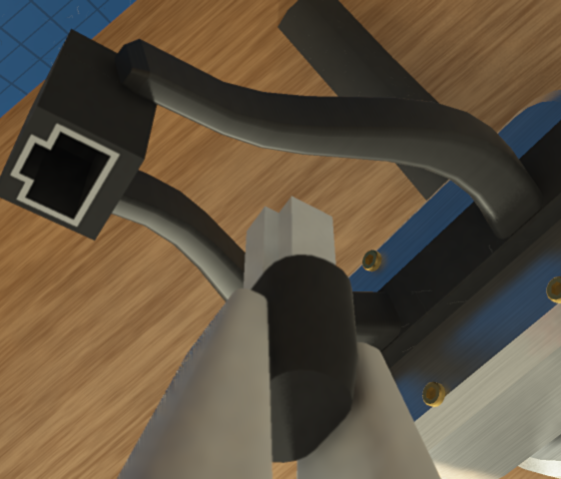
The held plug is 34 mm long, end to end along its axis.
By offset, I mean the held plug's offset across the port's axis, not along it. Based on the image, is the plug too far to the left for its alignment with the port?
No
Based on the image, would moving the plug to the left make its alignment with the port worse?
No
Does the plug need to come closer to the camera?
Yes.
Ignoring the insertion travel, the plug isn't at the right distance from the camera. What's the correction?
Bring it closer to the camera.
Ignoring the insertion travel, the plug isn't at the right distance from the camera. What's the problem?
It's too far from the camera.
